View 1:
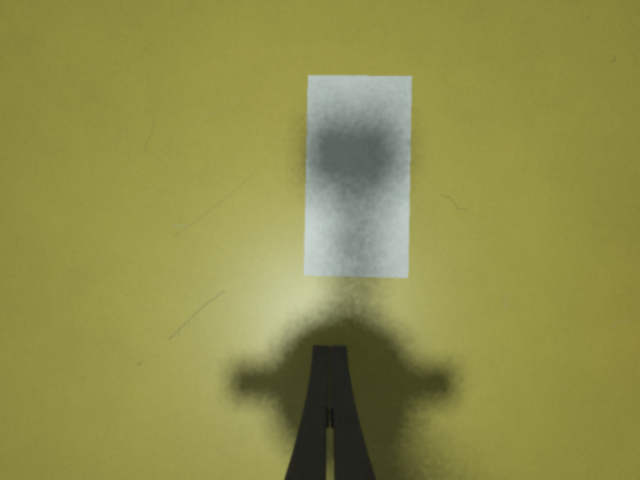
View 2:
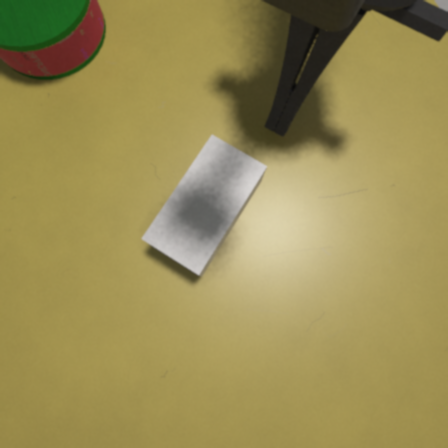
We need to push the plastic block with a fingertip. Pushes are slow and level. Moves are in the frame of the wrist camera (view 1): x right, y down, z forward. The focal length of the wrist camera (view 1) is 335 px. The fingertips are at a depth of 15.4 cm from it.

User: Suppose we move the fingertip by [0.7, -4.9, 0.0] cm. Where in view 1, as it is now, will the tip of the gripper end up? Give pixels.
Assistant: [344, 247]

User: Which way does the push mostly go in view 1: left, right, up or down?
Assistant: up

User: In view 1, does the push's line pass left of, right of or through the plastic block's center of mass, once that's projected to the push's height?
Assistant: Through it

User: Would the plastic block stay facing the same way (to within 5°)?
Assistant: Yes.
